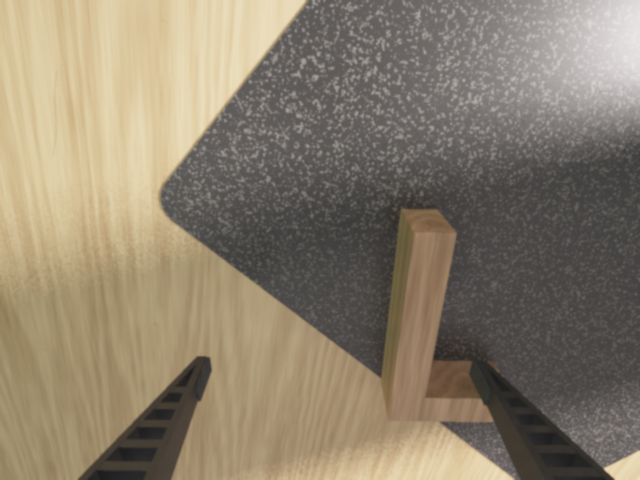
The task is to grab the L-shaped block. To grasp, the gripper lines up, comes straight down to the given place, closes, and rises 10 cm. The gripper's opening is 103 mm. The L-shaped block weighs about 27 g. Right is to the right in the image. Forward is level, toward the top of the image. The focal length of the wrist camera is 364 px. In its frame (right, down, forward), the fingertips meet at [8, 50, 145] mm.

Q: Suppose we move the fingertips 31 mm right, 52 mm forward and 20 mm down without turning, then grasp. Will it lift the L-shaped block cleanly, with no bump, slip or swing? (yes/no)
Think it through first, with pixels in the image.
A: Open fingertips: [289, 223] and [555, 228]
Their height above the table: 9 mm
Way in: clear.
The fingers overlap it by 14 mm from their tips.
Width at the pads: 14 mm
Once gripped, the pads press on it head-on.
Weight: about 27 g
Center of mass: [426, 343], 57 mm horizontally from the middle of where it's gripped
The pads can hold that.
Answer: yes

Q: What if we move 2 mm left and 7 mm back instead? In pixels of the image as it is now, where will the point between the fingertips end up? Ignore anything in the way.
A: [336, 378]

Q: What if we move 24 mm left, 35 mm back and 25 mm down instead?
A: [289, 382]

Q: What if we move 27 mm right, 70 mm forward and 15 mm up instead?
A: [445, 215]

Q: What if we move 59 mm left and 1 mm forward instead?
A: [191, 362]
